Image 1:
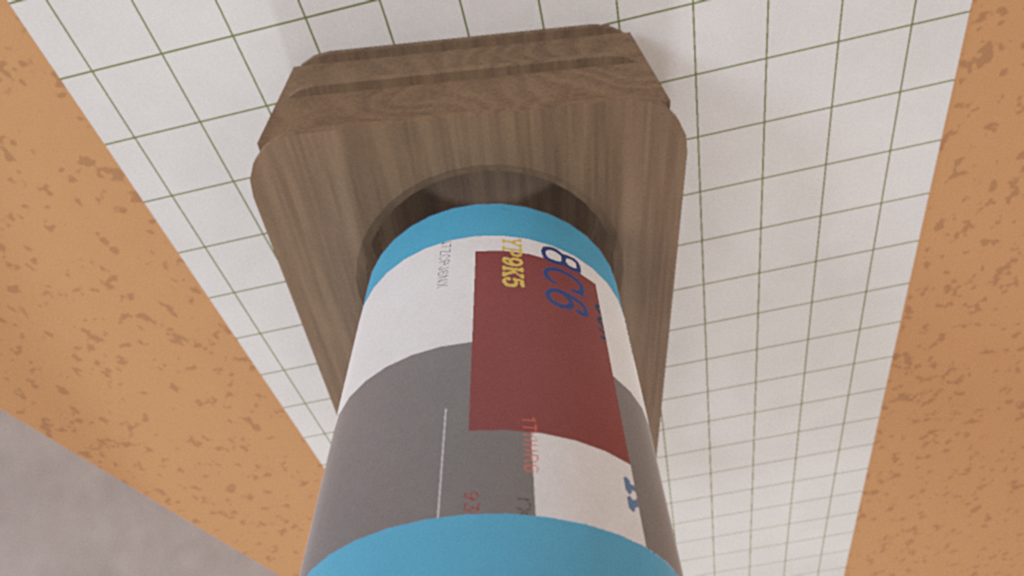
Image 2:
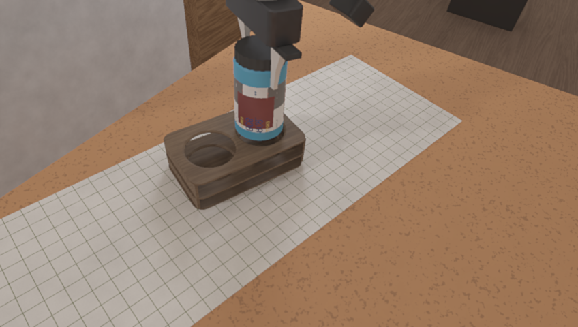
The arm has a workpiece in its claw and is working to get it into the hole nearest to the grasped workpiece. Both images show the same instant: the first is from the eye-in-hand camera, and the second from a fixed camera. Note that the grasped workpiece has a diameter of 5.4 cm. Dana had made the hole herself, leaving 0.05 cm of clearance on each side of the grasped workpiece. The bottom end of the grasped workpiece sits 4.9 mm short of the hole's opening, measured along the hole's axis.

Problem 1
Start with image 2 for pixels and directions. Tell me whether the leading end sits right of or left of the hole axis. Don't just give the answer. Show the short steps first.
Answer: Leading end at (259, 126), hole at (260, 128)
Gap along the axis ≈ 4.9 mm
Pushed straight in, it lands at (258, 129)
Its miss has a component of 1.9 px left
Scale that way ≈ 0.87 px/mm
Offset = 1.9 / 0.87 = 2.2 mm
Answer: Left
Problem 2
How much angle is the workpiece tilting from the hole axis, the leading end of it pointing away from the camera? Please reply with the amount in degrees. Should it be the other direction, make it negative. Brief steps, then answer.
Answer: If it were straight, the workpiece would be seen about 49° from end-on
It's seen about 52° from end-on
Its tail end leans 52 - 49 = 3° away from the camera, so its leading end points towards the camera
Answer: -3
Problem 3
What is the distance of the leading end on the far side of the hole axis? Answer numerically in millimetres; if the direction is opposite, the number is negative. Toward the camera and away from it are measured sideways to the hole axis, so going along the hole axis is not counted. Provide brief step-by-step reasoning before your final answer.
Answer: Image 2: leading end at (259, 126), hole at (260, 128)
Image 1: leading end at (493, 304), hole at (491, 282)
Let g be the gap along the axis, d the offset away from image 2's camera, and s the offset to the right in image 2
s ≈ -2.1 mm
In image 2 it looks 2.9 mm out along the axis: 0.75 g + 0.66 d = 2.9
In image 1 it looks 5.0 mm out along the axis: 0.63 g - 0.39 d - 0.67 s = 5.0
Solving: g = 4.9 mm, d = -1.2 mm
Answer: -1.2
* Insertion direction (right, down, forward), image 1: [-0.07, -0.64, 0.77]
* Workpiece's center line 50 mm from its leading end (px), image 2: (259, 89)
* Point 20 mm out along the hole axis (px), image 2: (261, 115)
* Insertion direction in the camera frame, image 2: [-0.08, 0.69, 0.72]
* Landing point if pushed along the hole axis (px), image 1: (492, 290)
